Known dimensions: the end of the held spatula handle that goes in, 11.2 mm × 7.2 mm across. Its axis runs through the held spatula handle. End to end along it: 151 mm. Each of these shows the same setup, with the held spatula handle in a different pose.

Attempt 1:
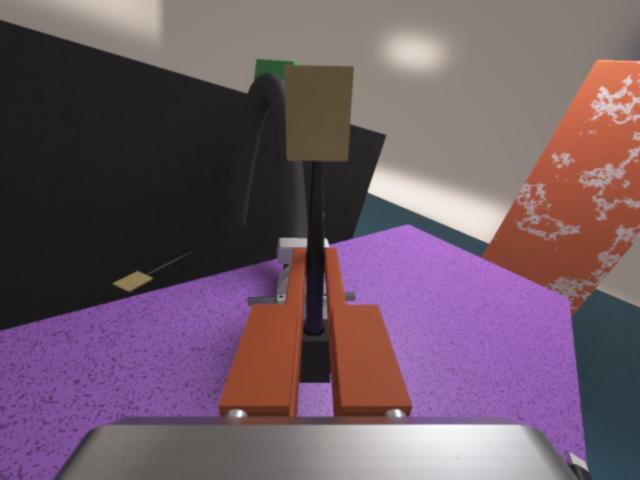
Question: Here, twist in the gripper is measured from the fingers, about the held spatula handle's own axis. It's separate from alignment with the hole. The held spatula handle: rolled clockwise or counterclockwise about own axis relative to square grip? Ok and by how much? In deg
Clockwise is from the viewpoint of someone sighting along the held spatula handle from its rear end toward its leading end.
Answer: 1° counterclockwise
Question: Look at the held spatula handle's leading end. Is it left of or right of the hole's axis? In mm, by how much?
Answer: 0.4 mm right
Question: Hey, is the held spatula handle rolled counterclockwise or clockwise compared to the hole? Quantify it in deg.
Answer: 1° counterclockwise
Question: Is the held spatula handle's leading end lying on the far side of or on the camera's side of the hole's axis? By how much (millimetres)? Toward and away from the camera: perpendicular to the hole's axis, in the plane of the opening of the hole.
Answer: 12.2 mm to the camera's side
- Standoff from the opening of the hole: 10.2 mm

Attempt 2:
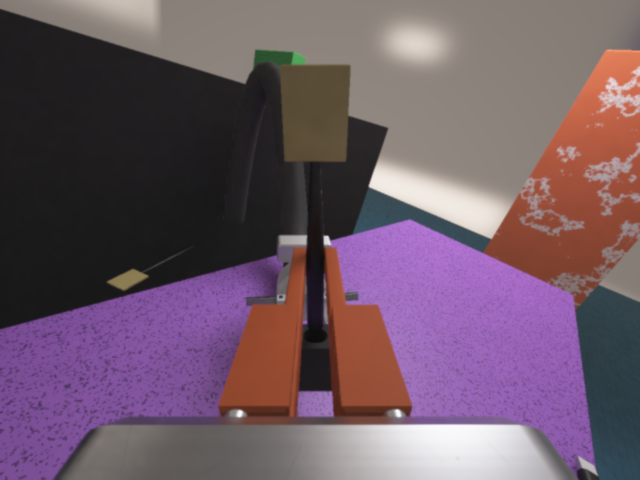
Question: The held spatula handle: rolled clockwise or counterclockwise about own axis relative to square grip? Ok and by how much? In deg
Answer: 0°
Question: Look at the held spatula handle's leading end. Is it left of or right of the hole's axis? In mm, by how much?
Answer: 0.0 mm
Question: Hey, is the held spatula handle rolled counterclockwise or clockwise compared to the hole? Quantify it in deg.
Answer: 0°
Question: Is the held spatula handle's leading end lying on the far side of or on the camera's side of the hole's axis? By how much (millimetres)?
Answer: 0.0 mm
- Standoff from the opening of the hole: 4.7 mm
